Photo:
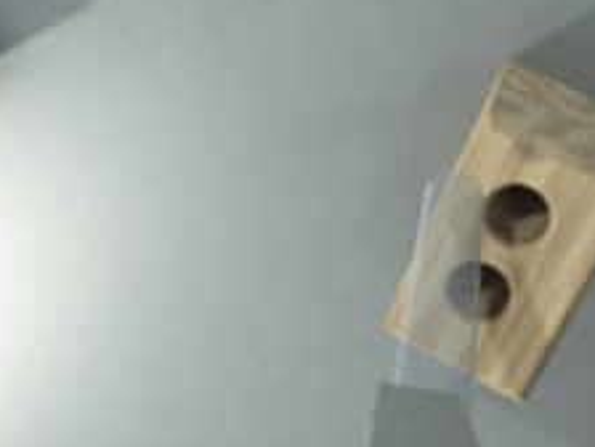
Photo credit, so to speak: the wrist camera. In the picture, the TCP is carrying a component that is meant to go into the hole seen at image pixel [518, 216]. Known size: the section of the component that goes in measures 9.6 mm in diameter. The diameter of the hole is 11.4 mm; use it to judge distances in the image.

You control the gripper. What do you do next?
Tilt the component's tail end 7° to the left and 6° toward the viewer, pivoting on its leading end. Move the component 11 mm to the right and 4 mm away from the viewer. Then guide it straight in.
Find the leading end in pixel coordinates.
(454, 193)
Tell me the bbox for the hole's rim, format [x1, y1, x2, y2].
[485, 185, 551, 246]
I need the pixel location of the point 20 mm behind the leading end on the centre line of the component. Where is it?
(446, 266)
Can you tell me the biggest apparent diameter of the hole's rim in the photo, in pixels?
67
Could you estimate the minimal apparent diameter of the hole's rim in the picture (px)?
60
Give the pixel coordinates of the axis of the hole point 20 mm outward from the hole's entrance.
(507, 272)
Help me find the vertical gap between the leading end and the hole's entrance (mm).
7
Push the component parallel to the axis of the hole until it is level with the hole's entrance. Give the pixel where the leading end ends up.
(460, 176)
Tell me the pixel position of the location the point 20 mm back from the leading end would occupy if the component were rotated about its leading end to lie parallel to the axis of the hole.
(433, 248)
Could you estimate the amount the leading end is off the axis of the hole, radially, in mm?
12
